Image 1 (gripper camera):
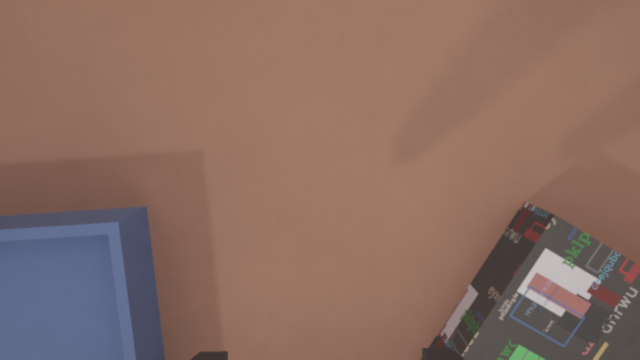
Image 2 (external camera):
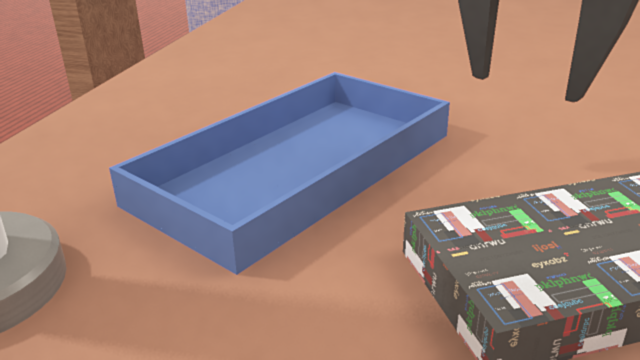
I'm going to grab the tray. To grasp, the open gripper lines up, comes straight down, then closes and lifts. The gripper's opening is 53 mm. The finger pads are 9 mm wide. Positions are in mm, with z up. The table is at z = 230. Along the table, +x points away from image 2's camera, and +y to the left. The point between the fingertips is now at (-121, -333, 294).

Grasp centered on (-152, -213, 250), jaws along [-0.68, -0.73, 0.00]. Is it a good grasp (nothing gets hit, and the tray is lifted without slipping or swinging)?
Yes
